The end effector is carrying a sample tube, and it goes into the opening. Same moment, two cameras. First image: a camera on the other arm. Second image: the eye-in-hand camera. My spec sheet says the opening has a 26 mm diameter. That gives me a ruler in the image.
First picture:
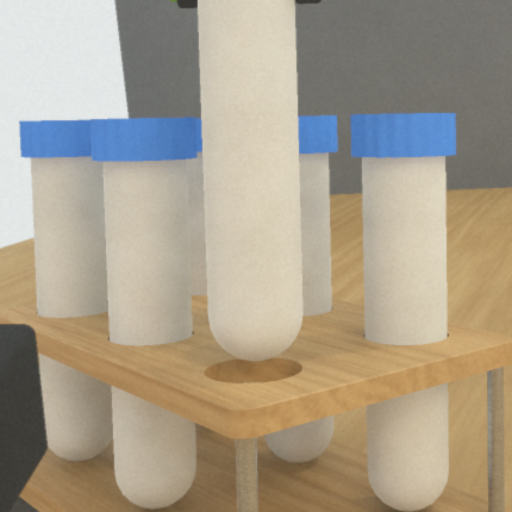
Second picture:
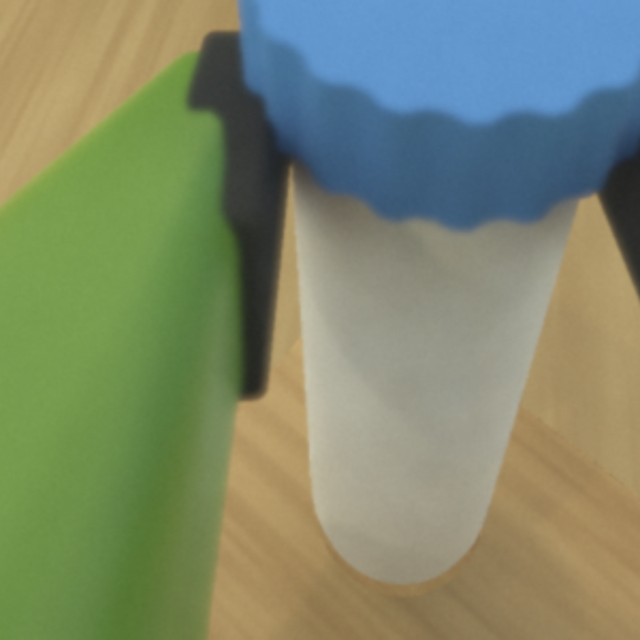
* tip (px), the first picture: (257, 358)
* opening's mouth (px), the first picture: (253, 369)
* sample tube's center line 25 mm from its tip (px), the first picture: (254, 265)
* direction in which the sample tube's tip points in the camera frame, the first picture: [0.02, 1.00, 0.07]
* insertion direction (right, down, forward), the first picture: [0.02, 1.00, 0.08]
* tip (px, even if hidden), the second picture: (397, 505)
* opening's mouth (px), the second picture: (399, 495)
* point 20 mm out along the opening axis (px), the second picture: (404, 446)
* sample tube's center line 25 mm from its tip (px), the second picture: (404, 443)
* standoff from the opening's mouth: 2 mm
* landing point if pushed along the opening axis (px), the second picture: (396, 510)
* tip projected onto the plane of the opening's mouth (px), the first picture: (257, 367)

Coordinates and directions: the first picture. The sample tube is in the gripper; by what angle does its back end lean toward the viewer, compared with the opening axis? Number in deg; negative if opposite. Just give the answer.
-0.3

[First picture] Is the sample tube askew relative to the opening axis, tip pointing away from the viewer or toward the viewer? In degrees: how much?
0.3° toward

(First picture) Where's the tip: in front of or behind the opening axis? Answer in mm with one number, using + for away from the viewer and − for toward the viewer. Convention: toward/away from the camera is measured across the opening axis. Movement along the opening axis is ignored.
2

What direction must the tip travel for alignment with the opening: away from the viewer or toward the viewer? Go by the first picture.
toward
